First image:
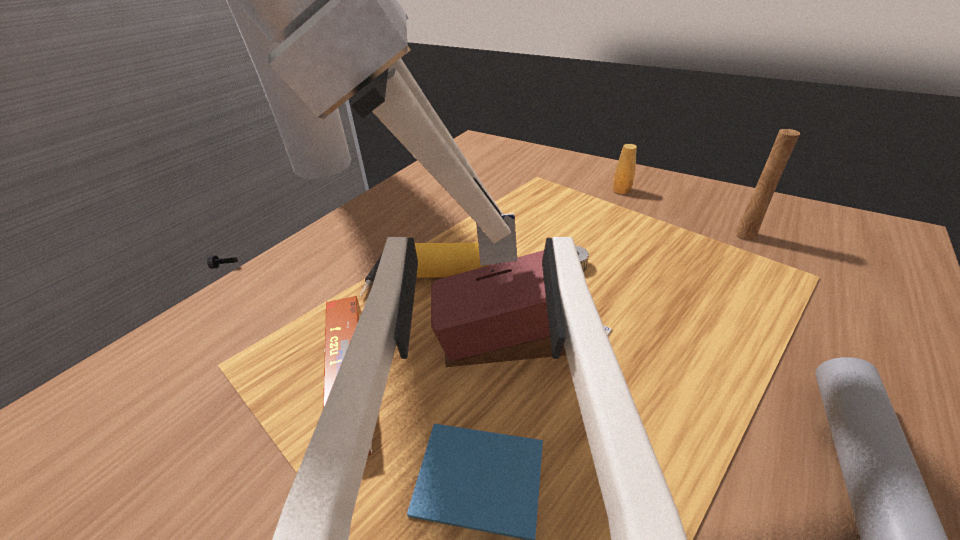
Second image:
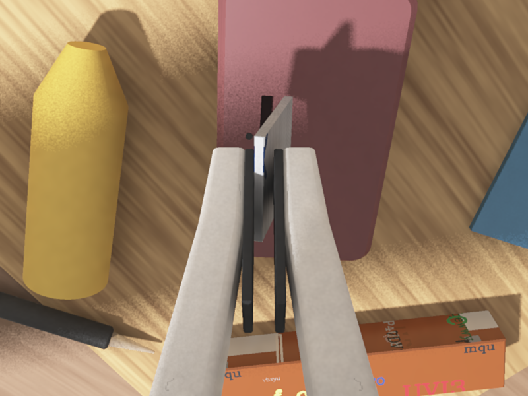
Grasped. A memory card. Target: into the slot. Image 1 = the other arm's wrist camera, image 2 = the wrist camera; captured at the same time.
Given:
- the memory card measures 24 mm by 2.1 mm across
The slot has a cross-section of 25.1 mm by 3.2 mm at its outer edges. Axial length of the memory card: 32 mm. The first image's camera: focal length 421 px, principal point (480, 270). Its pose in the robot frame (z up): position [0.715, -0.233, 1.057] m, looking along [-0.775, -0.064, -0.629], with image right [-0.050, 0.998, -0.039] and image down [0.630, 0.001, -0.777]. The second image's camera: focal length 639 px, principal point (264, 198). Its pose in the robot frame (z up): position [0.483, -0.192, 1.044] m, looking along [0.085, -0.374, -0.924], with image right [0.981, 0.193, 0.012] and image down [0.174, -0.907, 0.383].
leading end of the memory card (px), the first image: (499, 262)
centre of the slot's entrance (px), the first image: (493, 274)
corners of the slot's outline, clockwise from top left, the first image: (475, 278), (511, 268), (512, 271), (476, 281)
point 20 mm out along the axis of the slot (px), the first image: (486, 252)
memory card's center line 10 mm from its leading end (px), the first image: (497, 248)
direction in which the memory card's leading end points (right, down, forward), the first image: [0.10, 0.90, 0.43]
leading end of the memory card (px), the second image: (287, 142)
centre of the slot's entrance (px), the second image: (265, 136)
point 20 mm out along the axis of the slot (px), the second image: (265, 177)
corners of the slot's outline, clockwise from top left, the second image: (261, 95), (273, 95), (268, 174), (257, 174)
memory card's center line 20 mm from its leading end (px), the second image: (270, 170)
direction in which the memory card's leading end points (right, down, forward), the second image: [0.22, -0.40, 0.89]
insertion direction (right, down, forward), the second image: [0.00, -0.59, 0.81]
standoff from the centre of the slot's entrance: 13 mm
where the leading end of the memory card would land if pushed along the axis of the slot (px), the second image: (285, 117)
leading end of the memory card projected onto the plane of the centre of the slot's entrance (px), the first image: (503, 277)
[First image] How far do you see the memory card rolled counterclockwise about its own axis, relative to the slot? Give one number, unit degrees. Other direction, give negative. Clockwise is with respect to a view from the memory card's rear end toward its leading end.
+3
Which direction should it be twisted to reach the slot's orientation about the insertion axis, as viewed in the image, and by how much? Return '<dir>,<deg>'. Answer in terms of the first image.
clockwise,3
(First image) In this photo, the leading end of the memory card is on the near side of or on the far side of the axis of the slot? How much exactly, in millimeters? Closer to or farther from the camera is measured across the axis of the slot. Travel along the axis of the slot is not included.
6 mm to the near side
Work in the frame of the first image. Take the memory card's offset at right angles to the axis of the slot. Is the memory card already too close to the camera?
Yes
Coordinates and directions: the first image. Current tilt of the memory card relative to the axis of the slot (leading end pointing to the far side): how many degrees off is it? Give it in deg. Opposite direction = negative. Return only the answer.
-13
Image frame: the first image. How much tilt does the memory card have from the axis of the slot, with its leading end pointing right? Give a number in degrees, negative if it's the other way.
-12
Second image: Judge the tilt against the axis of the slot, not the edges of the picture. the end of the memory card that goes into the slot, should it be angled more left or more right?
left
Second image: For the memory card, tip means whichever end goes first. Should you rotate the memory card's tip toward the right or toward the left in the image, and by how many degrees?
Toward the left, 12°
